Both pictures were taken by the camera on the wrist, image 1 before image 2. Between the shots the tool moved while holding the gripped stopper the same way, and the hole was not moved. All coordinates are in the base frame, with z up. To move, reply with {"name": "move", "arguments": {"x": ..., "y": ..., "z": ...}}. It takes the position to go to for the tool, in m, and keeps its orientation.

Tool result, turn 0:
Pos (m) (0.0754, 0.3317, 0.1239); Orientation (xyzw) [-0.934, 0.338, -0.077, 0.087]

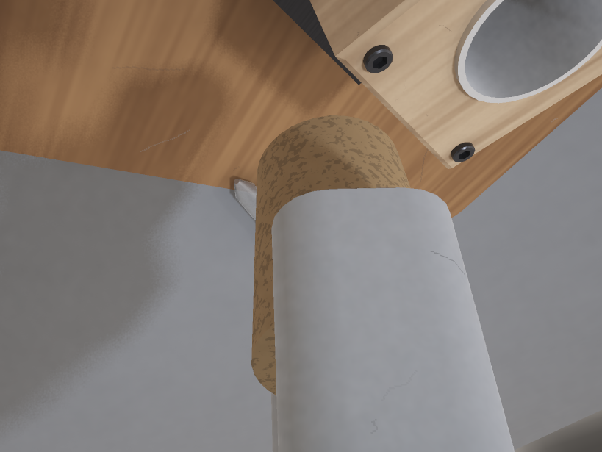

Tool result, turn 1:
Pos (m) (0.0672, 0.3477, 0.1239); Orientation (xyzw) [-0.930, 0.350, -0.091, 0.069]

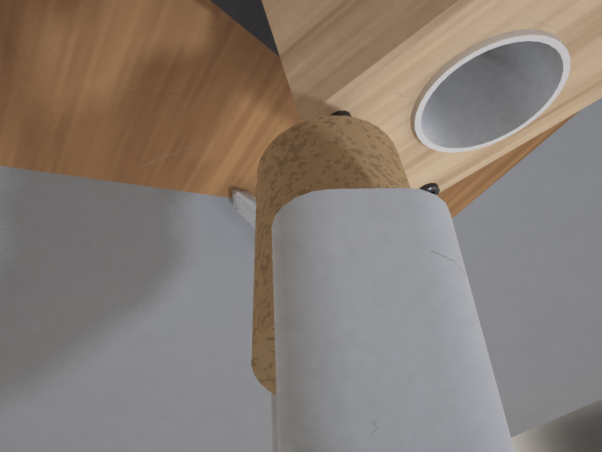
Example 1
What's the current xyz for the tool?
(0.0672, 0.3477, 0.1239)
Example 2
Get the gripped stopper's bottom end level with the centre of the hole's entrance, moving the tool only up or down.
{"name": "move", "arguments": {"x": 0.0672, "y": 0.3477, "z": 0.1104}}
